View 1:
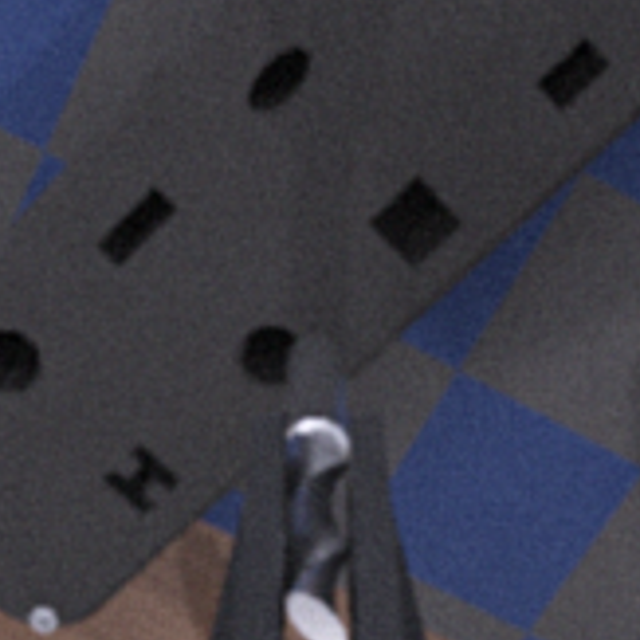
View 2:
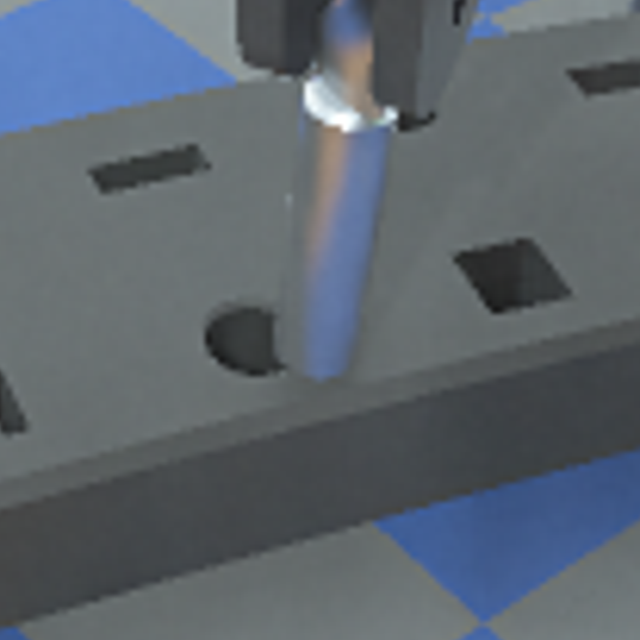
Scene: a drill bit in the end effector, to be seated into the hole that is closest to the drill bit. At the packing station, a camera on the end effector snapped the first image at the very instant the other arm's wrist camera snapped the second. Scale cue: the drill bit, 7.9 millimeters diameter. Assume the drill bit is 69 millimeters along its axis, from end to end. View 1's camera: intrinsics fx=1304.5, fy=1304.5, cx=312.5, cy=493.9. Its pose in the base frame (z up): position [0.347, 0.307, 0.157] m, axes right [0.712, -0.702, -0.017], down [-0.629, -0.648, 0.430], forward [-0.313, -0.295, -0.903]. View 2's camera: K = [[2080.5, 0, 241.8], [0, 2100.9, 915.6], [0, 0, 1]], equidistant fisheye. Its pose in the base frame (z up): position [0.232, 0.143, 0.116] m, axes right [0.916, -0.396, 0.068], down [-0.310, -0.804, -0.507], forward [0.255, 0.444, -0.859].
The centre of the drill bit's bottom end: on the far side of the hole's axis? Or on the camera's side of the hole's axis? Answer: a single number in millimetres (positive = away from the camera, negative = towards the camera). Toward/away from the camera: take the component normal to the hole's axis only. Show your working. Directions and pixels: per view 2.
View 2: leading end at (314, 353), hole at (253, 336)
View 1: leading end at (315, 360), hole at (272, 357)
Let g be the gap along the axis, d the offset away from view 2's camera, and s the offset to the right in view 2
s ≈ 5.8 mm
In view 2 it looks -1.0 mm out along the axis: 0.73 g + 0.69 d - 0.01 s = -1.0
In view 1 it looks -0.5 mm out along the axis: 0.34 g - 0.86 d - 0.38 s = -0.5
Solving: g = 0.4 mm, d = -1.8 mm
Final answer: -1.8
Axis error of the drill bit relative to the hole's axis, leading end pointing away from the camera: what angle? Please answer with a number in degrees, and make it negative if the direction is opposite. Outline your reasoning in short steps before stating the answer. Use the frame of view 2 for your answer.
If it were straight, the drill bit would be seen about 46° from end-on
It's seen about 45° from end-on
Its tail end leans 46 - 45 = 1° towards the camera, so its leading end points away from the camera
Final answer: 1
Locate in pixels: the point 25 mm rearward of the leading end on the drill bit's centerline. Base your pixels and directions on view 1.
(315, 432)
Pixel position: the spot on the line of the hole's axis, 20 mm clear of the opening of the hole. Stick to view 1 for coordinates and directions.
(265, 410)
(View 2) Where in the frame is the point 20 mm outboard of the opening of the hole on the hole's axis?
(270, 169)
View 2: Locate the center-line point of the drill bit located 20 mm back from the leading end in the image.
(338, 190)
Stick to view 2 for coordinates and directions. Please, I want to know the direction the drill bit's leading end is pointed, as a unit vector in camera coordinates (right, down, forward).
[-0.08, 0.48, 0.87]
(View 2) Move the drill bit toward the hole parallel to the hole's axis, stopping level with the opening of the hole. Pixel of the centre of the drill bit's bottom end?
(314, 356)
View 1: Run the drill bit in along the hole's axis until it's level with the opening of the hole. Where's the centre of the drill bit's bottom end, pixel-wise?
(315, 359)
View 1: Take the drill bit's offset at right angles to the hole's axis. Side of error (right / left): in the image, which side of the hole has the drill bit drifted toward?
Right
